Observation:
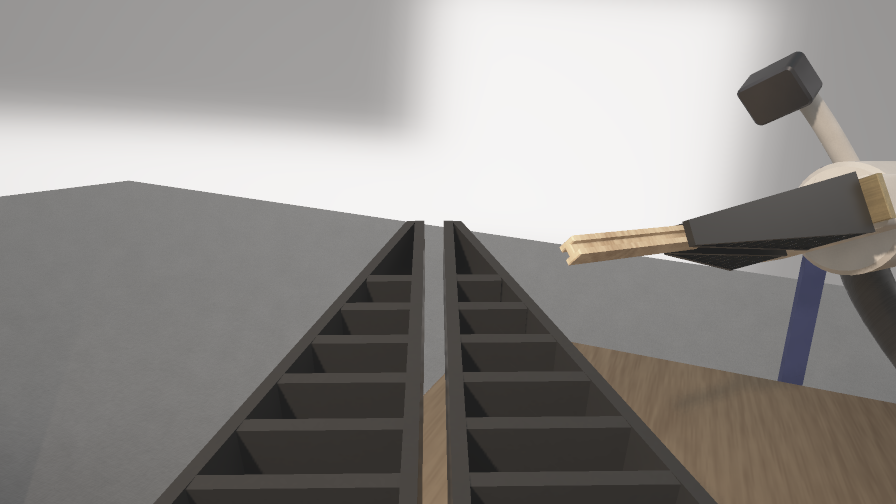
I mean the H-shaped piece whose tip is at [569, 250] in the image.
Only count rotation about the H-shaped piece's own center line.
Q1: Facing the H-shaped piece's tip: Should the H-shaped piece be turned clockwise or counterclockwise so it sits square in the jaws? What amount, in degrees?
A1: clockwise, 17°
